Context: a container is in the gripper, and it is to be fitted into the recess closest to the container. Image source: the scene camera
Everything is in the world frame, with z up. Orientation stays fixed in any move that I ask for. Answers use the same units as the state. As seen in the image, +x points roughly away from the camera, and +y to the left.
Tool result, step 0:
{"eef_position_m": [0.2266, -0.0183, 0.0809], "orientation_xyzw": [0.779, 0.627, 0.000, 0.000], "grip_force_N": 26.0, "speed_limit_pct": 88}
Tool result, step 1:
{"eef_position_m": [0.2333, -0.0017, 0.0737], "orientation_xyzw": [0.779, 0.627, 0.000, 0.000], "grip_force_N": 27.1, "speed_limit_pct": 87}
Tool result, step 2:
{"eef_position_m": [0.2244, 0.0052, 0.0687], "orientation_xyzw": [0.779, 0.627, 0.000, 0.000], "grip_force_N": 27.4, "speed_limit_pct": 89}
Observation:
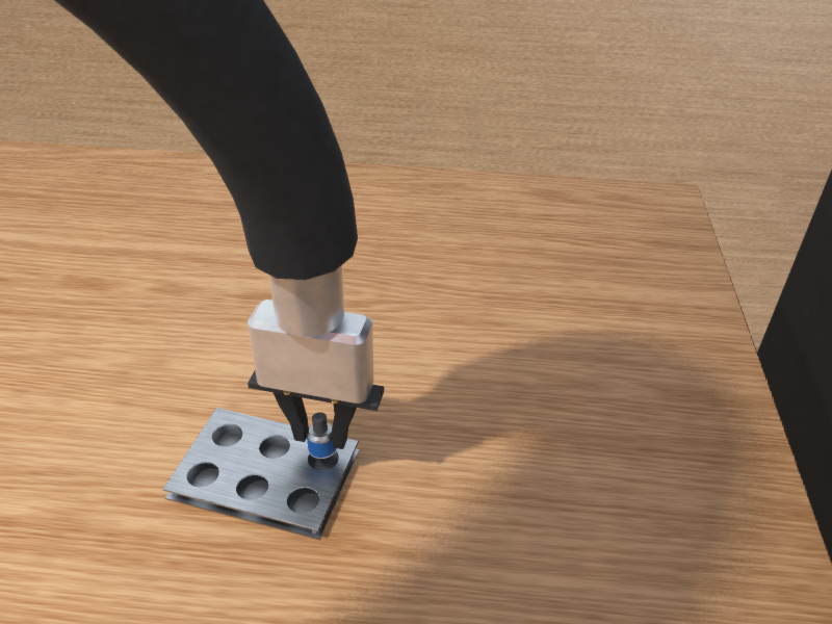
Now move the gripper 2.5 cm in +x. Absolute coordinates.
[0.2494, 0.0052, 0.0687]
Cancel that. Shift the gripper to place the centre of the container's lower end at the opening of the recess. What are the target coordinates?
[0.2198, 0.0047, 0.0655]
